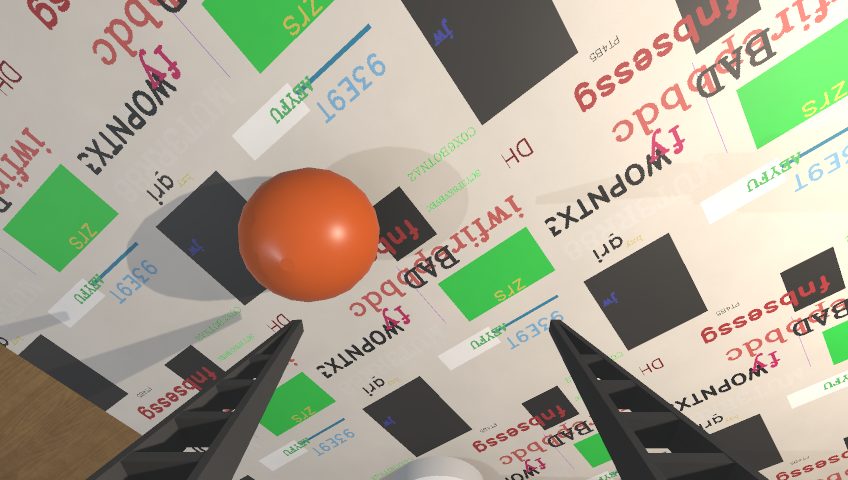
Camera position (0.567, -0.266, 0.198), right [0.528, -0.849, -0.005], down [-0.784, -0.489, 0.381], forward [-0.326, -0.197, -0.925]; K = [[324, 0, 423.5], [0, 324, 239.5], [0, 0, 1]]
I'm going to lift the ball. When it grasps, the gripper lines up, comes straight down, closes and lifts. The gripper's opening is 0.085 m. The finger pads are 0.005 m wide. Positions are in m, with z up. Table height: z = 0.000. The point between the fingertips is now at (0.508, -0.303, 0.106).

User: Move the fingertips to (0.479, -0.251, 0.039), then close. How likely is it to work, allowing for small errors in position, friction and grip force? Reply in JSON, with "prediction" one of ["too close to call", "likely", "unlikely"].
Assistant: {"prediction": "likely"}

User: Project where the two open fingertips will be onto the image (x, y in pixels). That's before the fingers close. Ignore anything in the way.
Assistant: (235, 241) and (394, 241)

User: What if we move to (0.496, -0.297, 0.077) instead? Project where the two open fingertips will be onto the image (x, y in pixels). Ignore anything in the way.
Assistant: (300, 296) and (496, 296)

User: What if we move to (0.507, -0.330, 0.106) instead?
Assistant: (369, 357) and (604, 358)

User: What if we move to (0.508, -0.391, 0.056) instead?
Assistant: (484, 338) and (642, 338)

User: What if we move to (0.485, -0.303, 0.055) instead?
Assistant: (319, 294) and (484, 294)

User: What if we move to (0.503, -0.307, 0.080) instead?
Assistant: (327, 300) and (527, 300)

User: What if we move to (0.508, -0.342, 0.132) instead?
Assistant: (393, 439) and (684, 440)

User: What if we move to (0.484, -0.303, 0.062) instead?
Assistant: (314, 302) and (486, 302)

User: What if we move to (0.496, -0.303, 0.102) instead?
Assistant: (293, 341) and (524, 341)
